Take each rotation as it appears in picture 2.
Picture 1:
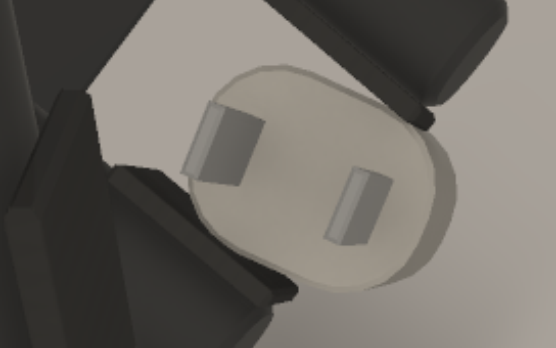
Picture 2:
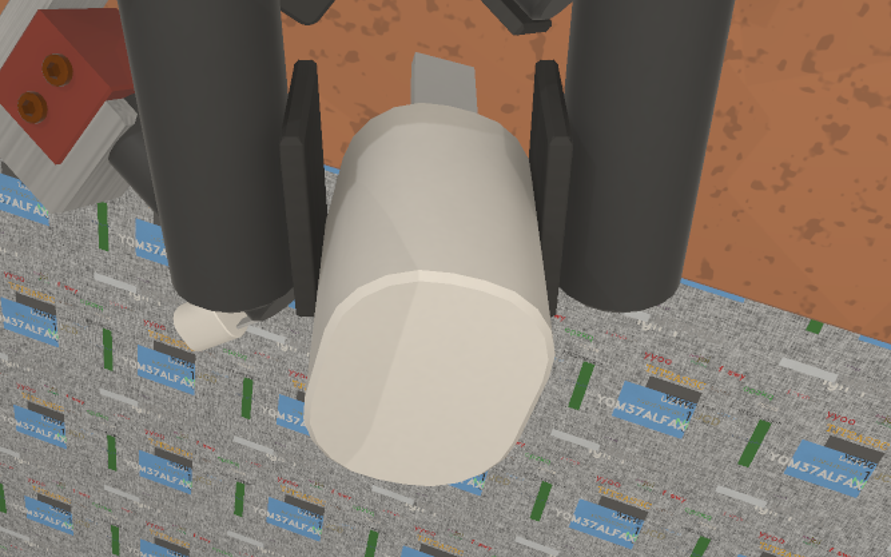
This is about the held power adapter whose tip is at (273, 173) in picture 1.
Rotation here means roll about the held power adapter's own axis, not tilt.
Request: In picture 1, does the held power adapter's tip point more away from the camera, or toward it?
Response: toward

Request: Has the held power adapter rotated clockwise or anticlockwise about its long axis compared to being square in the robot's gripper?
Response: clockwise
